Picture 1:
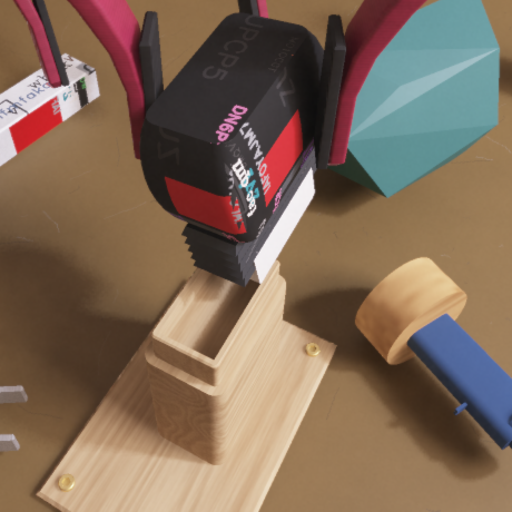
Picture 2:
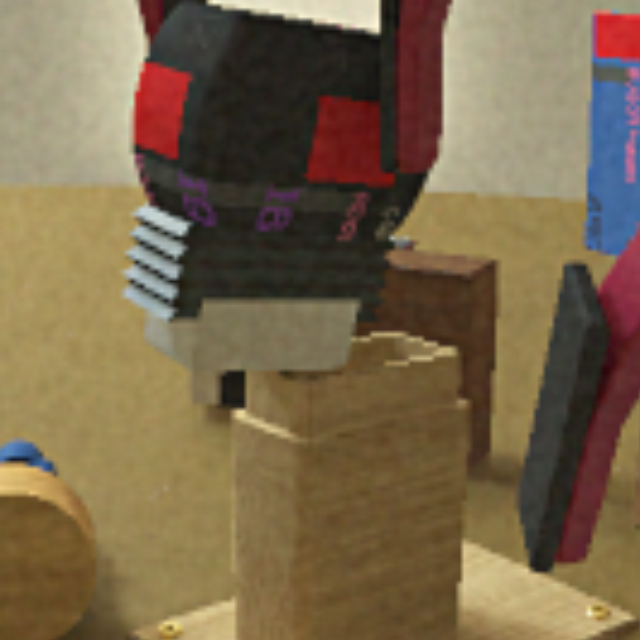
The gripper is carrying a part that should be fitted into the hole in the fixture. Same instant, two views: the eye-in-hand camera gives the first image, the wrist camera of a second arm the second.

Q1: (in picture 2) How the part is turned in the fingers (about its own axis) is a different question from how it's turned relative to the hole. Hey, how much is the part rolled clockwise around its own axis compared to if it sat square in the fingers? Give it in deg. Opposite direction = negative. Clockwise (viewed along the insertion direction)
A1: 28.7
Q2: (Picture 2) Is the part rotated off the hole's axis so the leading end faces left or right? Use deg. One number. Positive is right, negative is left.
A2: -10.7
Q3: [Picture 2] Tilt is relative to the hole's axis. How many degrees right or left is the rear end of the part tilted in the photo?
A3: 10.7° right.
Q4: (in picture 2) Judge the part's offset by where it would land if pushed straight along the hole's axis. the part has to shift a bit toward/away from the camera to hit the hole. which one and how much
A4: away, 11 mm
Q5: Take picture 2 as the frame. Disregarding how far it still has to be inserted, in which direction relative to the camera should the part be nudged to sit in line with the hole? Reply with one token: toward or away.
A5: away
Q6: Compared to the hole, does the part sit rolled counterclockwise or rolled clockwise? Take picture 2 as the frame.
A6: Clockwise
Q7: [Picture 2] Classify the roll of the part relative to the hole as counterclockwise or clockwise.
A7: Clockwise
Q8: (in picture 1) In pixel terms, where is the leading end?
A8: (264, 229)
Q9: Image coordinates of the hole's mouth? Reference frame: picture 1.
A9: (218, 296)
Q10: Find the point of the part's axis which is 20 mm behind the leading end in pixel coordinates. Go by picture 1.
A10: (252, 175)
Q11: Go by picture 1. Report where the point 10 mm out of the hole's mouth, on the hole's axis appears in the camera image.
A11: (217, 269)
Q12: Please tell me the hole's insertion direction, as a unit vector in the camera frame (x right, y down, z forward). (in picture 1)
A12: [0.00, 0.69, 0.72]
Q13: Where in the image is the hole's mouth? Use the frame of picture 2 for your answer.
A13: (354, 355)
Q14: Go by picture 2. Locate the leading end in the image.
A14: (245, 356)
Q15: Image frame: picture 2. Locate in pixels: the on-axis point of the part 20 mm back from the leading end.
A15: (270, 222)
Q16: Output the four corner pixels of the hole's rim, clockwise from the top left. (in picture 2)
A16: (255, 360), (392, 333), (450, 351), (311, 380)
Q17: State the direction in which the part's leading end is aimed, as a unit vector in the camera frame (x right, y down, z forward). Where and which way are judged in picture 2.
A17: [-0.16, 0.89, 0.43]
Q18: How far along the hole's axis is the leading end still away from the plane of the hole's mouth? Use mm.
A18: 3 mm
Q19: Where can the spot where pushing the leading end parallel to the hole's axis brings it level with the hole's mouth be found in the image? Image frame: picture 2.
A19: (245, 374)
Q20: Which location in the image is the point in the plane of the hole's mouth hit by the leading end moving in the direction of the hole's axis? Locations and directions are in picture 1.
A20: (263, 237)
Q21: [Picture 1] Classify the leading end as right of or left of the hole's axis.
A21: Right
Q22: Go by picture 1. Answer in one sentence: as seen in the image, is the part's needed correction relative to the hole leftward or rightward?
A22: Its needed correction is leftward.
